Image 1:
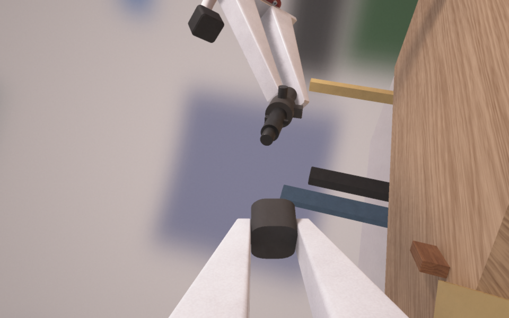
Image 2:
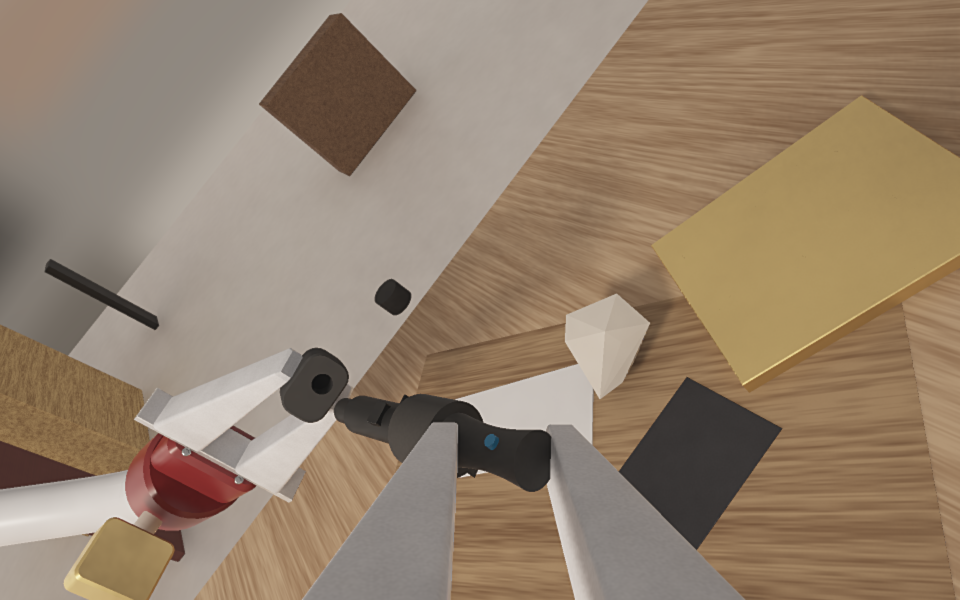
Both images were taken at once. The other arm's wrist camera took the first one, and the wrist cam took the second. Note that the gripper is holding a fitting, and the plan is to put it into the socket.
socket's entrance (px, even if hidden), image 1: (274, 218)
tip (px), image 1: (266, 140)
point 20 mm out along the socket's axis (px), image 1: (272, 188)
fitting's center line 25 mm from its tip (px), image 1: (273, 125)
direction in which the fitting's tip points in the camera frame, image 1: [-0.25, 0.48, -0.84]
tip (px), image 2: (344, 410)
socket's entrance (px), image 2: (322, 384)
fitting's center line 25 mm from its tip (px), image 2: (383, 420)
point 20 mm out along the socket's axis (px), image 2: (327, 394)
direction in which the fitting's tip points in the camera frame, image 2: [-0.66, 0.00, 0.75]
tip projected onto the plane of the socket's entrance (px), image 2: (323, 373)
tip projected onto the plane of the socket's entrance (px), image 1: (269, 223)
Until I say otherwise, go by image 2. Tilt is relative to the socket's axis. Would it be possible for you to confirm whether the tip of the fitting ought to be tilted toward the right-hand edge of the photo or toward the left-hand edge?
It ought to be tilted toward the right-hand edge.
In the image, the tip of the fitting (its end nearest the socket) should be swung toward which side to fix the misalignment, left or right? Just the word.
right
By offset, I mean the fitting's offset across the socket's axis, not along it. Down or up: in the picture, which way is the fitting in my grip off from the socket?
up
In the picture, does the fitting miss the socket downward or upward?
It misses upward in the picture.
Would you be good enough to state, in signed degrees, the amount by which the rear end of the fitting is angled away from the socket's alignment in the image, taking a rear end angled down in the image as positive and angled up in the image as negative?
-4°
